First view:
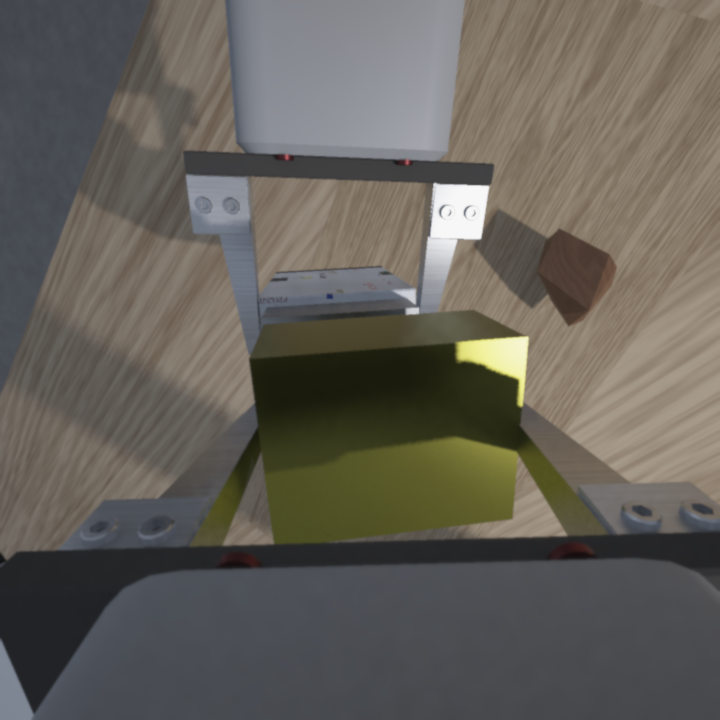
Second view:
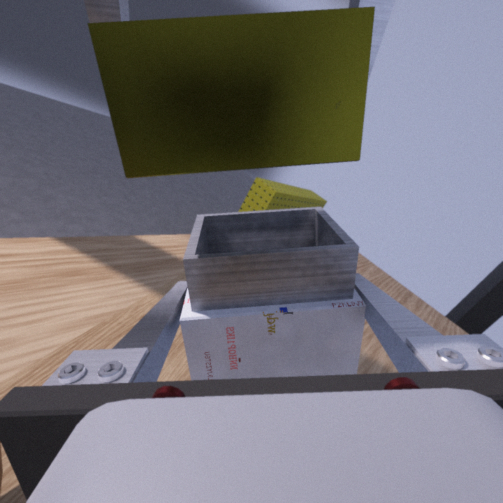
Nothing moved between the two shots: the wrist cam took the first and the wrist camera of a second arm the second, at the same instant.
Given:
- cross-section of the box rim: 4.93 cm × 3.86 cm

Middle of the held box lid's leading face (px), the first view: (374, 394)
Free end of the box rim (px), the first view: (344, 371)
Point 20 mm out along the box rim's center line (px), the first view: (349, 394)
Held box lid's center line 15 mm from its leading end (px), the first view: (383, 419)
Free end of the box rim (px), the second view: (264, 228)
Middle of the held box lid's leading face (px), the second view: (241, 156)
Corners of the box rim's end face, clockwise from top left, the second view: (197, 214), (320, 206), (359, 246), (182, 259)
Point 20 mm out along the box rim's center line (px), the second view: (262, 167)
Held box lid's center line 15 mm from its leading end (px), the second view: (237, 100)
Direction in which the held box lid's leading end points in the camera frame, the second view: [0.06, 0.90, 0.44]
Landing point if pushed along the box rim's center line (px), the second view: (245, 230)
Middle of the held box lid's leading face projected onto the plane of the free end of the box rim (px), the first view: (364, 366)
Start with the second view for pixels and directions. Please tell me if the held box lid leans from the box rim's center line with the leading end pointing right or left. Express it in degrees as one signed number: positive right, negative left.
1
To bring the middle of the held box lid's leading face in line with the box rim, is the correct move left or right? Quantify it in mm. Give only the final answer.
6 mm right
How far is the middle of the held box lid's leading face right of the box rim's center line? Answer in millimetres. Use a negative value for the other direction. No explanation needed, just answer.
-6
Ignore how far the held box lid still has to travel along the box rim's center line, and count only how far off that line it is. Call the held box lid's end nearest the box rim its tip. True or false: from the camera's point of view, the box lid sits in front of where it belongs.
True
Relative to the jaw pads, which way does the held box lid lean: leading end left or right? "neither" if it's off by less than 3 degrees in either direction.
Right
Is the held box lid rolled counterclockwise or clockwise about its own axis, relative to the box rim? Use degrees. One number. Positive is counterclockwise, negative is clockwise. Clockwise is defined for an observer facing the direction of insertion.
0
